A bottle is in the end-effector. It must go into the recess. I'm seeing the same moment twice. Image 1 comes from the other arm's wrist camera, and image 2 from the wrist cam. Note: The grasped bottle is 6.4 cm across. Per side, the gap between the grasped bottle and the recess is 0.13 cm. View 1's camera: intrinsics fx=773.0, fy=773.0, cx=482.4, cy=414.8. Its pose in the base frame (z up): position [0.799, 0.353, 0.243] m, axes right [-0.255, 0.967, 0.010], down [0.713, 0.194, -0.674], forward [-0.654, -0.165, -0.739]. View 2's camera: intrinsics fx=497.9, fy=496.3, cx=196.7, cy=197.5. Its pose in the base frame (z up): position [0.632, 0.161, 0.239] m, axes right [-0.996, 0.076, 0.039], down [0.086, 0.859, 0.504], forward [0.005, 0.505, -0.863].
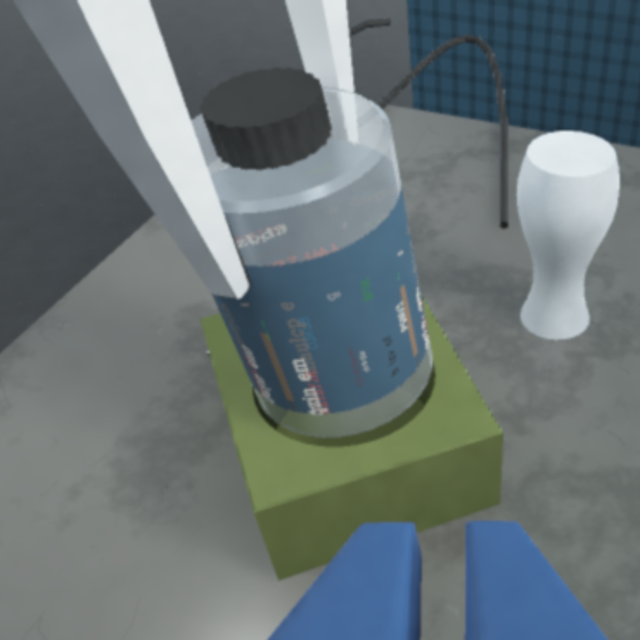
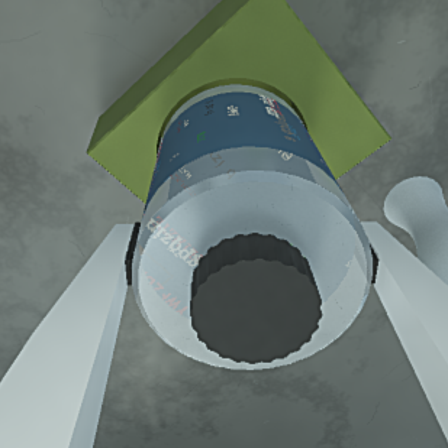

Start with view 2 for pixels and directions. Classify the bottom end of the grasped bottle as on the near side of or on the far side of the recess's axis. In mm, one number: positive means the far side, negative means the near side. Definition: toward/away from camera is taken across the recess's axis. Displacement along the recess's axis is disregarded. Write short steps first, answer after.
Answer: View 2: leading end at (233, 157), recess at (233, 153)
View 1: leading end at (345, 372), recess at (345, 377)
Let g be the gap along the axis, d the offset away from view 2's camera, and s the offset to the right in view 2
s ≈ -0.2 mm
In view 2 it looks 1.9 mm out along the axis: 0.44 g + 0.9 d = 1.9
In view 1 it looks 1.8 mm out along the axis: 0.72 g - 0.22 d + 0.66 s = 1.8
Solving: g = 2.9 mm, d = 0.7 mm
Answer: 0.7

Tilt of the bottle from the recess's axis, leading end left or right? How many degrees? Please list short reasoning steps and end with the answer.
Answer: Leading end at (233, 157)
50 mm back along its center line: (241, 210)
If it were straight, that would be at (248, 220)
The difference has a component of 5.0 px left
At about 2.94 px/mm, that's 5.0 / 2.94 = 1.7 mm
Its rear end leans asin(1.7 / 50) = 2° that way, so its leading end points right
Answer: Right, 2 degrees

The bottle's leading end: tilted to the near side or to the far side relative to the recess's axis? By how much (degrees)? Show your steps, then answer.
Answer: If it were straight, the bottle would be seen about 26° from end-on
It's seen about 22° from end-on
Its rear end leans 26 - 22 = 4° to the near side, so its leading end points to the far side
Answer: Far side, 4 degrees
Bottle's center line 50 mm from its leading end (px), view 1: (312, 262)
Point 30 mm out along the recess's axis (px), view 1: (334, 314)
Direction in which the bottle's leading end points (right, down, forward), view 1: [0.08, 0.65, 0.75]
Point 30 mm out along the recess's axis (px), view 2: (241, 186)
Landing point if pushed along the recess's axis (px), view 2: (233, 154)
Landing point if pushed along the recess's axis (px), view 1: (346, 378)
